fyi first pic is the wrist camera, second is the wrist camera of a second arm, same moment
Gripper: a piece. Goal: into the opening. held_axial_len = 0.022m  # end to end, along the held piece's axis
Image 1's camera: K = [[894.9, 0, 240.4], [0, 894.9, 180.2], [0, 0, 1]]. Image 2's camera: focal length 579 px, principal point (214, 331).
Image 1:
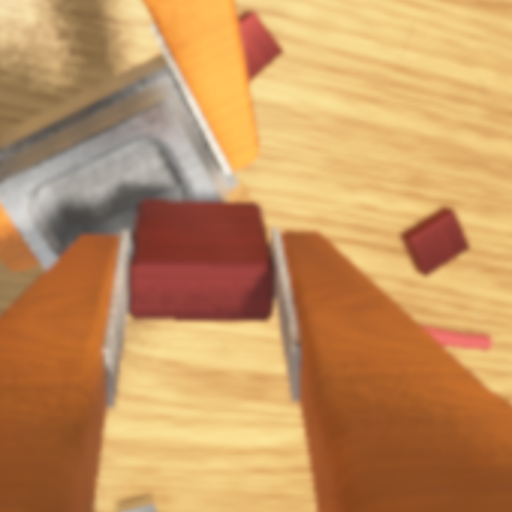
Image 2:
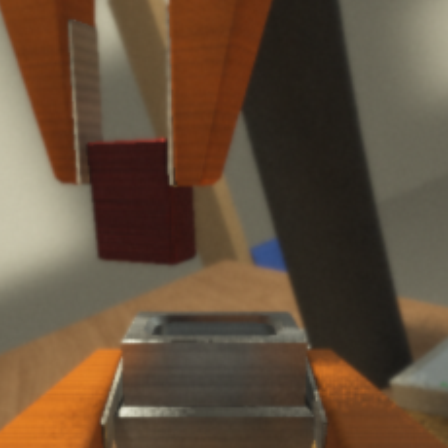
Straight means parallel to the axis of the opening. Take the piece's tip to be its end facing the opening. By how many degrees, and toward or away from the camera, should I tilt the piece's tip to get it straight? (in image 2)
3 degrees, toward the camera.
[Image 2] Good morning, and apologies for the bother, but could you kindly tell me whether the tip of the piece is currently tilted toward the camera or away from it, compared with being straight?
Away
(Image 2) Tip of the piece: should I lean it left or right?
Left.
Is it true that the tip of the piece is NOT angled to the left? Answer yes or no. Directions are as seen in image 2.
yes
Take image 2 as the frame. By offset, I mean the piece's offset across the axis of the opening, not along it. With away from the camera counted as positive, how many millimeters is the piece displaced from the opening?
6 mm
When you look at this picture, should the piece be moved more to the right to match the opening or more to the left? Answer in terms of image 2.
right
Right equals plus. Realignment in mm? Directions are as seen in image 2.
13 mm
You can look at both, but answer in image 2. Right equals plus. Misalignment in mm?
-13 mm
